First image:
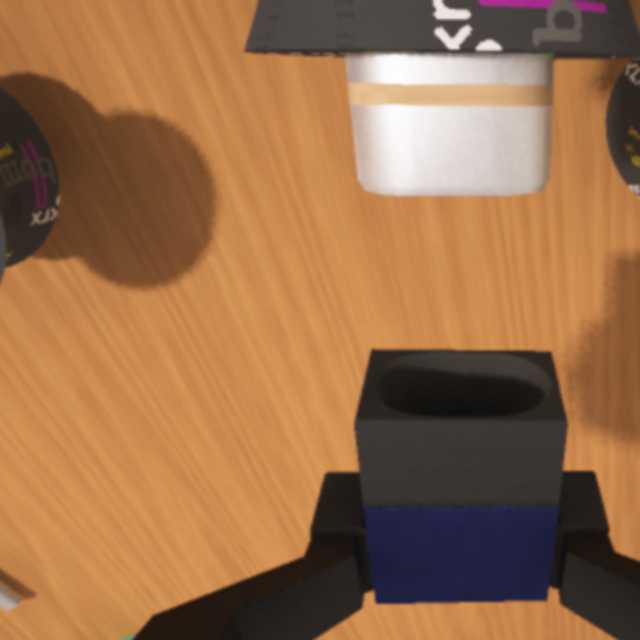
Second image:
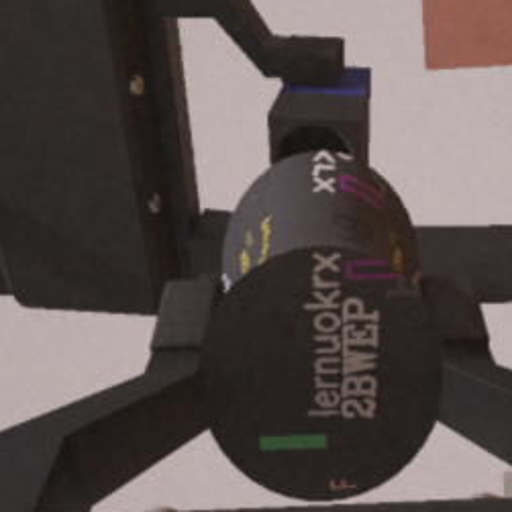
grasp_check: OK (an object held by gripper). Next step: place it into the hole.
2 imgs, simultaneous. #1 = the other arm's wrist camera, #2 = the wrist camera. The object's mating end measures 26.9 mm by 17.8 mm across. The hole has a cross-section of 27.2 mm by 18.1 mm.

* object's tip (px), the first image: (455, 186)
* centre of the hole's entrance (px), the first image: (462, 382)
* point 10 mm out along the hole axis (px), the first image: (462, 325)
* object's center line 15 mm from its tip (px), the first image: (450, 64)
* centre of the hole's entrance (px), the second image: (314, 177)
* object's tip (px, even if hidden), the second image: (321, 233)
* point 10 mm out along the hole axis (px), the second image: (309, 195)
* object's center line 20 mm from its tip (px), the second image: (322, 284)
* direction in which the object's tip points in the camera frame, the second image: [-0.08, -0.50, 0.86]
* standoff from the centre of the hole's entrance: 28.9 mm
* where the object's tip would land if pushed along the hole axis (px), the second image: (335, 174)
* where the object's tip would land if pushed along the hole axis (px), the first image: (456, 365)
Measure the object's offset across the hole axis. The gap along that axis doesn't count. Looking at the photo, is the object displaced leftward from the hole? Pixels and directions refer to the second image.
No
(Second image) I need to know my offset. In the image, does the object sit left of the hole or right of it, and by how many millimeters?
Right of it, 4.9 mm
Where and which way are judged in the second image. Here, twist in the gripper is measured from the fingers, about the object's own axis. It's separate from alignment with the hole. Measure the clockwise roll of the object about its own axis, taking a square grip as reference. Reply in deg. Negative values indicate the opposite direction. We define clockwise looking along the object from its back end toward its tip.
0
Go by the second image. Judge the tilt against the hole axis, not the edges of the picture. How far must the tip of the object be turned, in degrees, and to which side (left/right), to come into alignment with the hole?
7 degrees, right
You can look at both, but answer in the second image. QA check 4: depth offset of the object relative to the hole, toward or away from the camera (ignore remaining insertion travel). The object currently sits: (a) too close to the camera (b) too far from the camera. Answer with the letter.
a
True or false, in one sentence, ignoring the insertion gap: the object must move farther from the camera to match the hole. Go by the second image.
True, it must move farther from the camera.
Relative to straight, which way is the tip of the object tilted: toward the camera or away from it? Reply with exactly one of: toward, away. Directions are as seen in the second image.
away
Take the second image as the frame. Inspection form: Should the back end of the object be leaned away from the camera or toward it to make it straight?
The back end should be leaned 4° away from the camera.
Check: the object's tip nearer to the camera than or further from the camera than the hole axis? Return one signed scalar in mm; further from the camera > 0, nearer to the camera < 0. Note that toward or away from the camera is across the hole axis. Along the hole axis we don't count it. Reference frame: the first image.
5.3
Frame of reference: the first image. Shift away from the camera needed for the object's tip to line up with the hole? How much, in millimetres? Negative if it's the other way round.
-5.3
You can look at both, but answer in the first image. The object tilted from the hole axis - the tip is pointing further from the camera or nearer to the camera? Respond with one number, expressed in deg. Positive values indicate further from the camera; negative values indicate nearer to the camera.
-8
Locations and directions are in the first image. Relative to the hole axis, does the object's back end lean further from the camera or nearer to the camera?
further
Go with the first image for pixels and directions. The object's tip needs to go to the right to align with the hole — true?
yes
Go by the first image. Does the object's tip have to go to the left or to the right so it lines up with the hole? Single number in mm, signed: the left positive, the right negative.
-1.0
